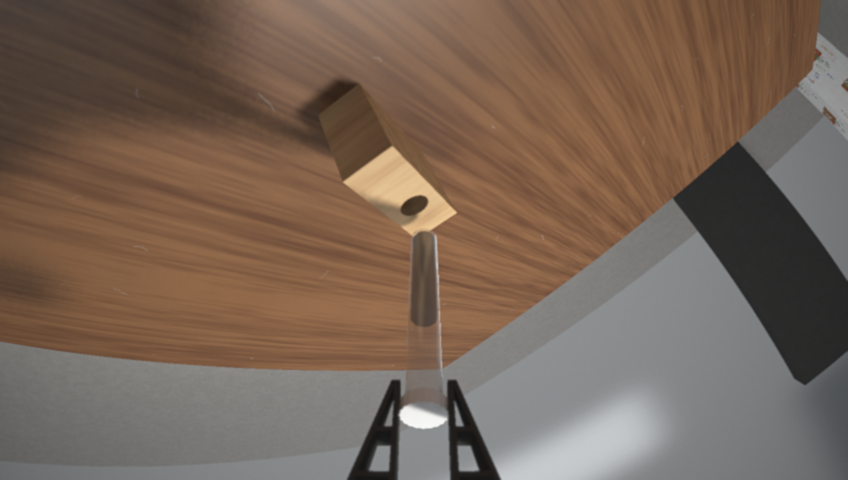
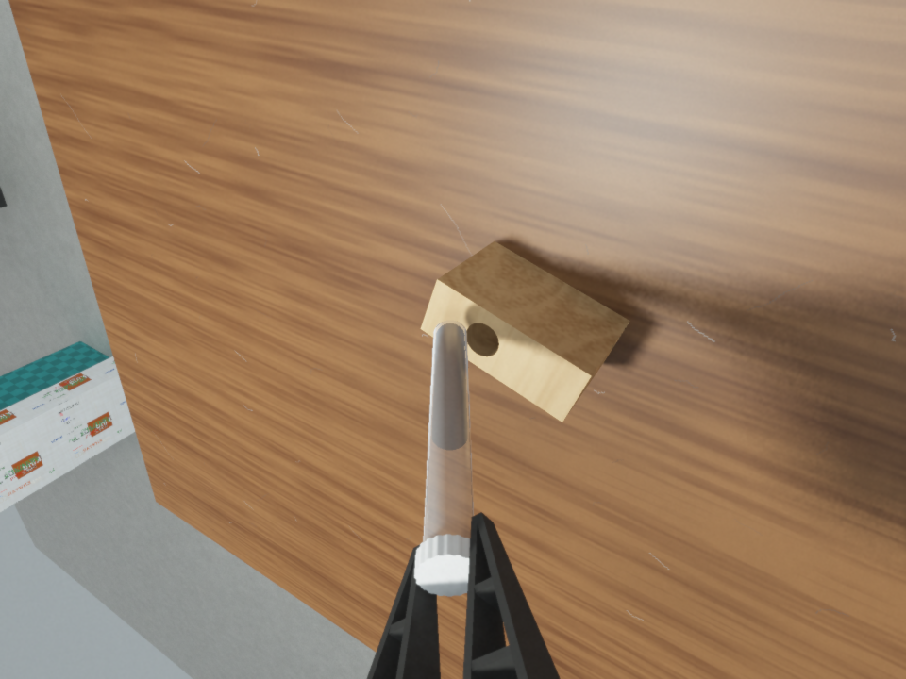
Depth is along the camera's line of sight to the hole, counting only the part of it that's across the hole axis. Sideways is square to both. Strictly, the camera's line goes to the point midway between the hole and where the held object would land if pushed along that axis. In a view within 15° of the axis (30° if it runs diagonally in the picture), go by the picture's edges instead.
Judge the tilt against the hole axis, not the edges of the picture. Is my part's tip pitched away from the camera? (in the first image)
Yes.
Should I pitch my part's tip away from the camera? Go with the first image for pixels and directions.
No.
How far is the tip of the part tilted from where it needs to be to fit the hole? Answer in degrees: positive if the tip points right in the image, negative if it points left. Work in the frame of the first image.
+14°
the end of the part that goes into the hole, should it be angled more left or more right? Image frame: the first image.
left
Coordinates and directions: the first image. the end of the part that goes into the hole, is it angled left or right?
right
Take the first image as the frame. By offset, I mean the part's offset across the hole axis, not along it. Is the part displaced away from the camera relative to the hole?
Yes
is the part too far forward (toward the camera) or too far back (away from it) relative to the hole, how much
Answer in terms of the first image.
too far back, 9 mm
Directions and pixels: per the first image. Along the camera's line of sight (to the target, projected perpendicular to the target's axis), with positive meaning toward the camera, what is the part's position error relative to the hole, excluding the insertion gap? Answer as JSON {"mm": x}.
{"mm": -9}
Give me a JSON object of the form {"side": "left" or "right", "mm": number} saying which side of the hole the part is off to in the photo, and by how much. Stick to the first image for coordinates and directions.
{"side": "left", "mm": 3}
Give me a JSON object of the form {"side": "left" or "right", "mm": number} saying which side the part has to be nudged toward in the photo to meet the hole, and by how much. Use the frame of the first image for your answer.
{"side": "right", "mm": 3}
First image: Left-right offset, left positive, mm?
3 mm
